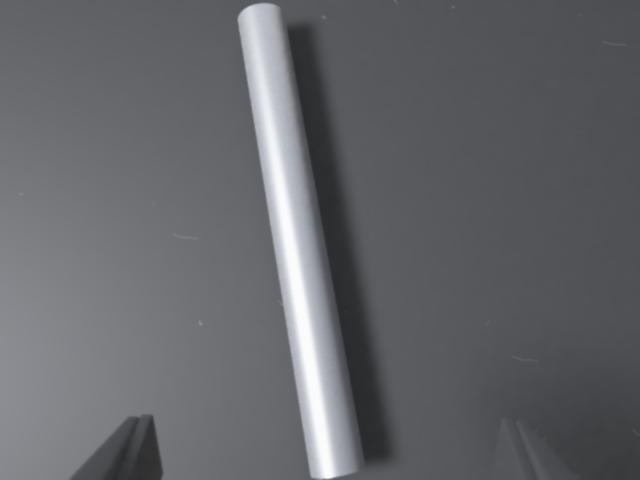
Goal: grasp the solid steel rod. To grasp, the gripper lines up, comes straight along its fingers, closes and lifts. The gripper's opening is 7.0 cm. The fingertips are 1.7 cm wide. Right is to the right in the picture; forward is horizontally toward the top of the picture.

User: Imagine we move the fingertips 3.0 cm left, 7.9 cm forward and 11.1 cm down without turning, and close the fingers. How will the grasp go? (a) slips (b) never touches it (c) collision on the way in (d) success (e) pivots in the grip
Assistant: d

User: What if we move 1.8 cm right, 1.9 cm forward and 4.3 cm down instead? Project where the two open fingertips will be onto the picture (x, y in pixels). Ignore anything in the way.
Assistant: (267, 355) and (511, 357)

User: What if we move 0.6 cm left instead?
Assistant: (128, 443) and (464, 447)
